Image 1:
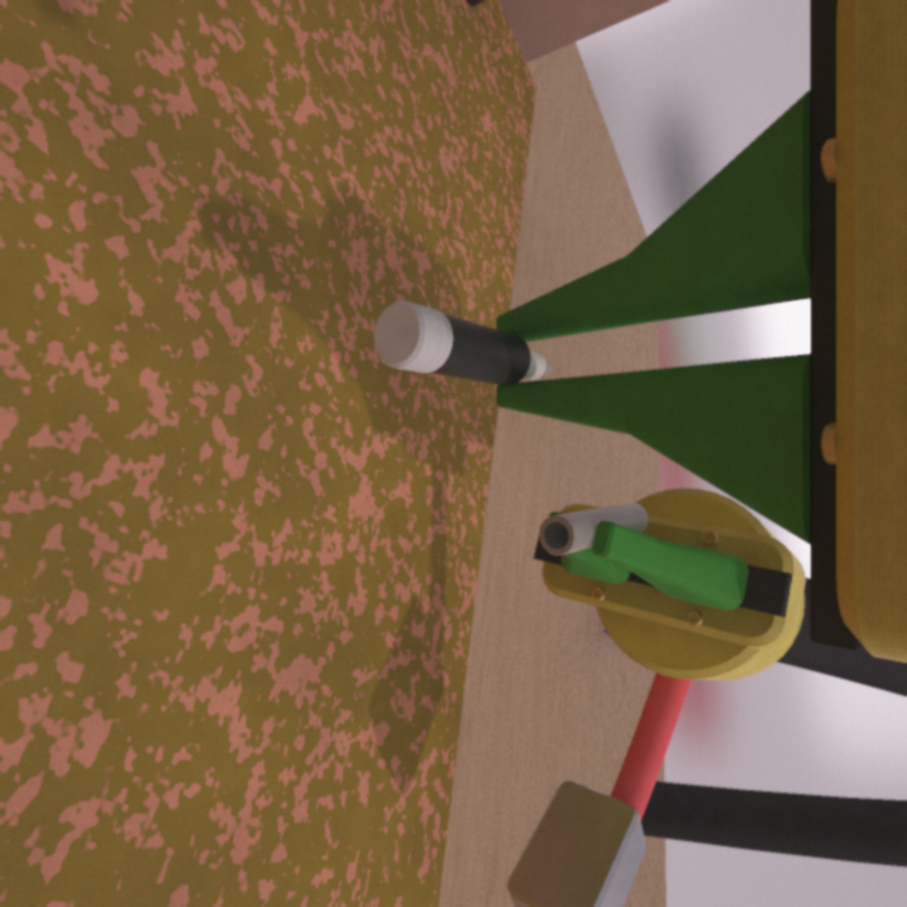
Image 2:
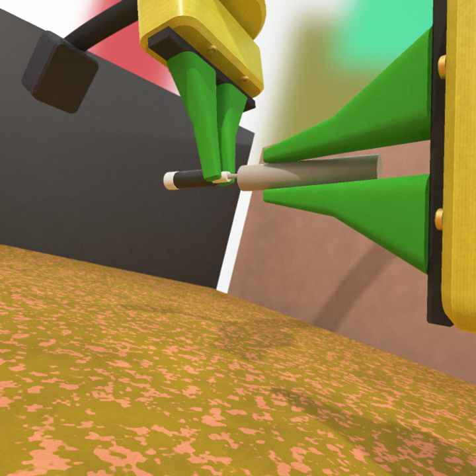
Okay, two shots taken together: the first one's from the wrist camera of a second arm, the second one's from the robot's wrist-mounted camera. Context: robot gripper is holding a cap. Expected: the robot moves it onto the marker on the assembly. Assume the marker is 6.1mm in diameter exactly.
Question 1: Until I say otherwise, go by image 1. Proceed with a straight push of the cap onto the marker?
No. Shift the cap 38.7 mm toward the top of the picture and 11.6 mm to the near side. Then slide it straight on.
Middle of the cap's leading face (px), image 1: (556, 535)
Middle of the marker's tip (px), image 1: (548, 369)
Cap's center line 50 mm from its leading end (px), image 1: (630, 518)
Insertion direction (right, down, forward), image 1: [-0.59, -0.01, -0.81]
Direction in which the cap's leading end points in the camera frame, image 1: [-0.59, 0.01, -0.81]
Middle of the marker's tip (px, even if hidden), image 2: (238, 175)
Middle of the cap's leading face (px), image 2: (243, 178)
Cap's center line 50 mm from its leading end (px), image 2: (374, 170)
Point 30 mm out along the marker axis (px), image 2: (290, 171)
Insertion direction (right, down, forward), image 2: [-0.85, -0.03, 0.53]
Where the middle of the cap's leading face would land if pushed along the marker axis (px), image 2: (191, 182)
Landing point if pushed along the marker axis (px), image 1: (501, 545)
